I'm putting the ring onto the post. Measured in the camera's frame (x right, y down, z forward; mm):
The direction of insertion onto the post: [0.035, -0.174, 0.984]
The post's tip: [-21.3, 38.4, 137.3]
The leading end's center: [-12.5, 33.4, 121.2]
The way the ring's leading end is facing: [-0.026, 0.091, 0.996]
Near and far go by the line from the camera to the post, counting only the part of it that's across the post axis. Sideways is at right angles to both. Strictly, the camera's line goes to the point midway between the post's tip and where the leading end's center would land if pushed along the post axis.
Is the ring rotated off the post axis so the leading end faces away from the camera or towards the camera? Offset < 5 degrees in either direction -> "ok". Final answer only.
away
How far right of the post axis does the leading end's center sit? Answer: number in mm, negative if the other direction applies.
6.1
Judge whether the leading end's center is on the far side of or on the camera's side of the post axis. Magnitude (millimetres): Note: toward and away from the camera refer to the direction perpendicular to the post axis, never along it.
camera's side, 10.4 mm
